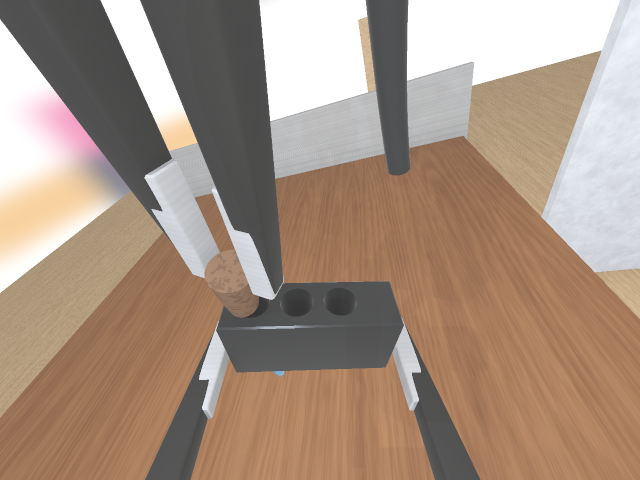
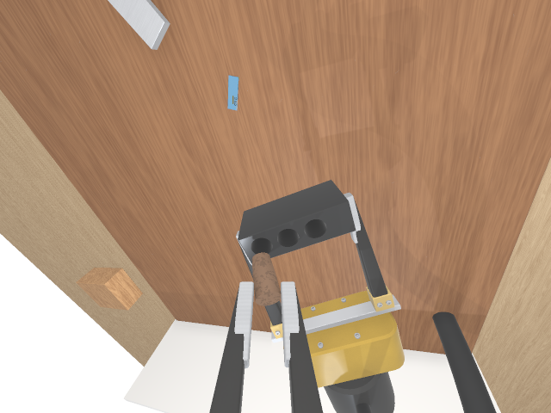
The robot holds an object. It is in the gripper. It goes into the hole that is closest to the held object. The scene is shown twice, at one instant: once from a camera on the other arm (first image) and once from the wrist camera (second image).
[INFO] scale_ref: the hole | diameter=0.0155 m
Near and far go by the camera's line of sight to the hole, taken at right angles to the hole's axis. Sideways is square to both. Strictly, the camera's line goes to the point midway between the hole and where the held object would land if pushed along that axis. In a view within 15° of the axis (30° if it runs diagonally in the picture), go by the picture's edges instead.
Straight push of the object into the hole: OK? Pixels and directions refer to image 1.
No. Tilt the object's back end 16° away from the camera, pivoting on its leading end. Move the object 4 mm right and 3 mm away from the camera. Then slide it straight in.
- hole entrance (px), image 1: (253, 302)
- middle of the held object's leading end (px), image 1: (243, 302)
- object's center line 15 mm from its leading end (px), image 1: (237, 288)
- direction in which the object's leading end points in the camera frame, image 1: [-0.11, 0.56, 0.82]
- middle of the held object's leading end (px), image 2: (261, 258)
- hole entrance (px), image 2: (261, 246)
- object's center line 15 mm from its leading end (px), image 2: (264, 277)
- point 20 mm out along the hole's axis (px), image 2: (260, 266)
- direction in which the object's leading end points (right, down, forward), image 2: [-0.20, -0.62, 0.75]
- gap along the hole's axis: 7 mm
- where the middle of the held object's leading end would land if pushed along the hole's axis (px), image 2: (261, 252)
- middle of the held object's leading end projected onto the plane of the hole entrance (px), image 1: (246, 311)

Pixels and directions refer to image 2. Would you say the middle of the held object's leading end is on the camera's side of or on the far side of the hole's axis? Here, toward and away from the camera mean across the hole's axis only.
far side

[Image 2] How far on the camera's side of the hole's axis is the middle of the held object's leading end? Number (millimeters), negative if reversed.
-5
